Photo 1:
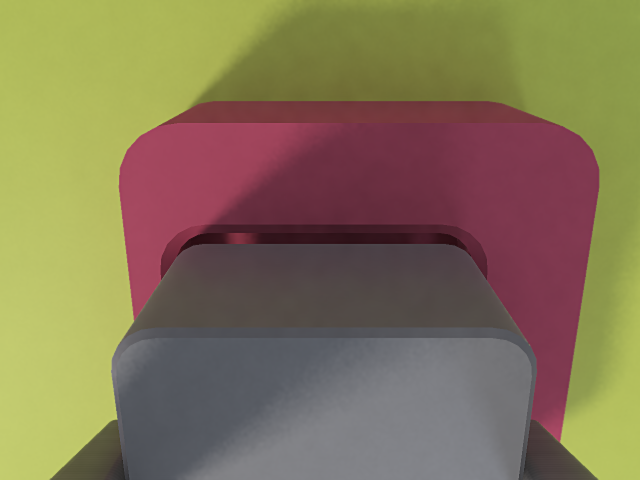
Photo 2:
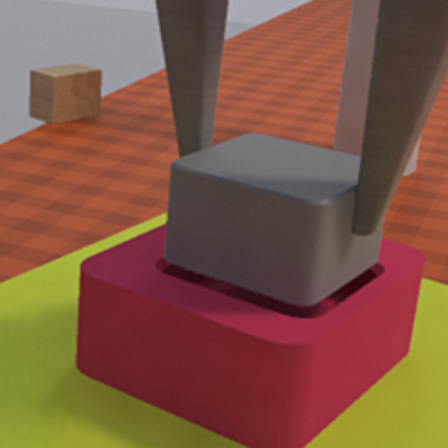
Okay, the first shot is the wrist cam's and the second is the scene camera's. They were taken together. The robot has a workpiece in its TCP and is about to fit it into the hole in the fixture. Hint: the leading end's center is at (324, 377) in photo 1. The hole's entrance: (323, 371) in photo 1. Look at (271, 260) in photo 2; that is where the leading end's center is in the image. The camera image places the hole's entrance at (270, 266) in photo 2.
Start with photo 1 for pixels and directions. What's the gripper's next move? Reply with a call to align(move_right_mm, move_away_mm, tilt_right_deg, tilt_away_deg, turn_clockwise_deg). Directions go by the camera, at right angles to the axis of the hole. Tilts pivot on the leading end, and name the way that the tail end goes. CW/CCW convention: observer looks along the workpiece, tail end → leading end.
align(0.0, 0.1, 0, 0, 0)
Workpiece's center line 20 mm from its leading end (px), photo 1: (324, 458)
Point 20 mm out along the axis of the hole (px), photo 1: (323, 449)
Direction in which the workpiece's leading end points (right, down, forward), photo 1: [0.00, -0.32, 0.95]
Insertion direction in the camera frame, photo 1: [0.00, -0.32, 0.95]
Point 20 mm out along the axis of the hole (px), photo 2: (278, 200)
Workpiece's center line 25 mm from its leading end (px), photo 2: (281, 177)
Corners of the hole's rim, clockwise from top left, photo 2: (153, 266), (241, 224), (384, 266), (307, 319)
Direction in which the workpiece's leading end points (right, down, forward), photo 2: [-0.05, 0.94, 0.35]
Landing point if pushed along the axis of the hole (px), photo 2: (270, 266)
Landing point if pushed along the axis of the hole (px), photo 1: (324, 370)
